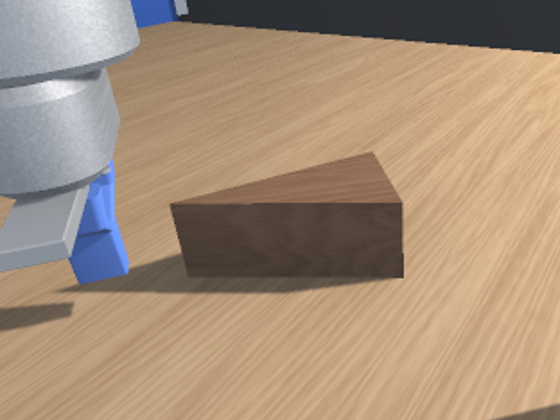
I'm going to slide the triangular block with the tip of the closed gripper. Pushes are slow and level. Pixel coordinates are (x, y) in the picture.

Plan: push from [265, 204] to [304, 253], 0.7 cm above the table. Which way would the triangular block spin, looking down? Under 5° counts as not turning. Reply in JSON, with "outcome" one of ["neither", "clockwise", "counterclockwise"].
{"outcome": "counterclockwise"}
